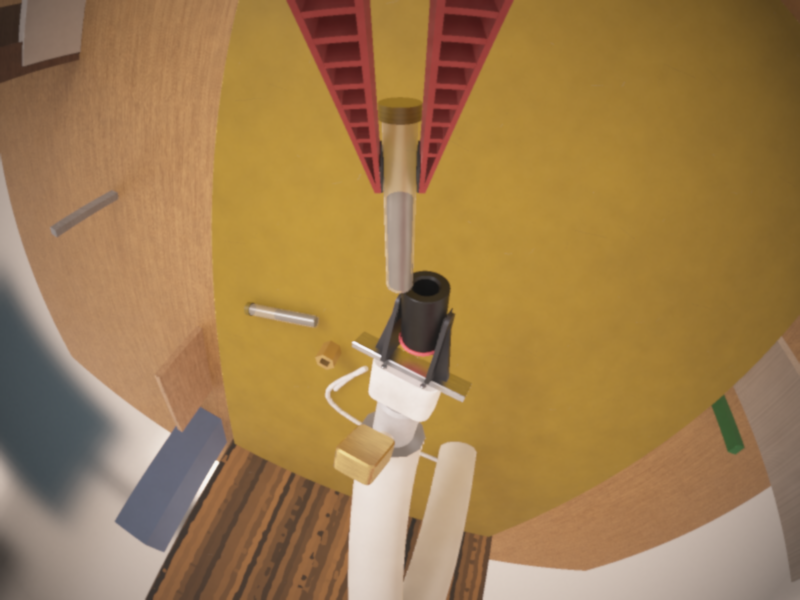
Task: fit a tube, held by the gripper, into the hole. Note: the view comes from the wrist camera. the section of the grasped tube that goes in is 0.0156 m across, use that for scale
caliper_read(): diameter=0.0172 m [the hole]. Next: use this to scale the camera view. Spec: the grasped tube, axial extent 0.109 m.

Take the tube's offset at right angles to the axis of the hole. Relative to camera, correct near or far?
Far
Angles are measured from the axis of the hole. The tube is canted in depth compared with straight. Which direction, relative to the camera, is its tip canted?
Away from the camera
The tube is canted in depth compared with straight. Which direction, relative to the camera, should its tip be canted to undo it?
Toward the camera
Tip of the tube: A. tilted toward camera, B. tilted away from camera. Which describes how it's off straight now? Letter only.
B
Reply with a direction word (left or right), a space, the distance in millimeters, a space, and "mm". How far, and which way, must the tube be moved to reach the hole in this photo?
right 16.5 mm
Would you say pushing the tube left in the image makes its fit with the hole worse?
Yes
